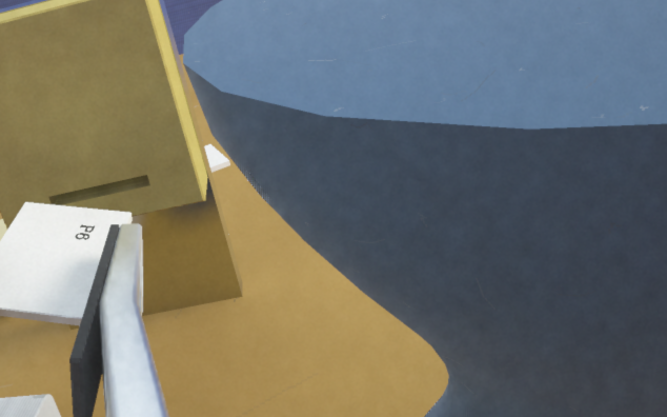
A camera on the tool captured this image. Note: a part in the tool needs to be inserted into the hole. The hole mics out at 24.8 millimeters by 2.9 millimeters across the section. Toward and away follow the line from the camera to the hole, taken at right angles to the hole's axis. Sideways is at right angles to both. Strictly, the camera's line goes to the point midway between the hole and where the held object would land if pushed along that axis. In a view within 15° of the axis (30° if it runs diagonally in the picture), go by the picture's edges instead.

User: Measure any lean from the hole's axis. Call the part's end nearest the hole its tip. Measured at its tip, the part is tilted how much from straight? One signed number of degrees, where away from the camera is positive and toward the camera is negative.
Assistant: -12°
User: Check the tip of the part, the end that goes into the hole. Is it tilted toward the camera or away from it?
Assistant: Toward the camera
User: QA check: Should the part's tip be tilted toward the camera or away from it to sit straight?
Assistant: The tip should be tilted 12° away from the camera.
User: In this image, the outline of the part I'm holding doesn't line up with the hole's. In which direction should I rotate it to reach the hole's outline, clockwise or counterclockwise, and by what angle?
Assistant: Counterclockwise, 15°.
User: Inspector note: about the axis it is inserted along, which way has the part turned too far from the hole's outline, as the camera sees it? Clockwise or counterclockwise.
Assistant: clockwise
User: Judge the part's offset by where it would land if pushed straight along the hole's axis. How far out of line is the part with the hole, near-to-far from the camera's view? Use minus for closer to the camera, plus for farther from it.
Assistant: -1.1 mm
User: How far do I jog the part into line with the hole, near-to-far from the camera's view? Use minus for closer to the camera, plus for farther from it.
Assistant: +1.1 mm
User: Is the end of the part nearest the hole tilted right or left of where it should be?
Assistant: right
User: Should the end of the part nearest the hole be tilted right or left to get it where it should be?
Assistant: left
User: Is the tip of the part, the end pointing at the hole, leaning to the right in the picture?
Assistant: Yes
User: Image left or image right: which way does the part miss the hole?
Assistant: Image left
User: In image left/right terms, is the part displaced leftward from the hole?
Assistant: Yes
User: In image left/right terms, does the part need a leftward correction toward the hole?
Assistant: No
